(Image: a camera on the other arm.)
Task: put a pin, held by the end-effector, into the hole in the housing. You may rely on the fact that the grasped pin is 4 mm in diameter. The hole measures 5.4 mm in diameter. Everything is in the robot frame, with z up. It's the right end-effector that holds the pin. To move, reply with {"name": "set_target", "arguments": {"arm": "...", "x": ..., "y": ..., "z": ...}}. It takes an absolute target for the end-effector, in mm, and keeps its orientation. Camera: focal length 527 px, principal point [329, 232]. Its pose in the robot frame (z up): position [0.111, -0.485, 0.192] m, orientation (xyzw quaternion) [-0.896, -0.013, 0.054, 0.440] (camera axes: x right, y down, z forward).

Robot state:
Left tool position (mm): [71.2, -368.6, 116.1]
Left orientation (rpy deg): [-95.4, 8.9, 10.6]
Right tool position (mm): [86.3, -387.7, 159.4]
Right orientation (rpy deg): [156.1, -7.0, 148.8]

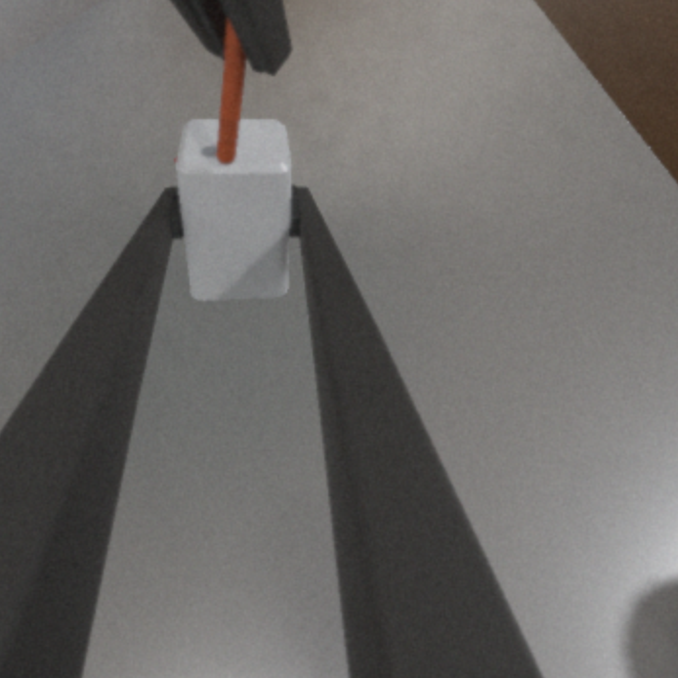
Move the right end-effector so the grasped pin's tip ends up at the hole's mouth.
{"name": "set_target", "arguments": {"arm": "right", "x": 81.2, "y": -380.1, "z": 158.2}}
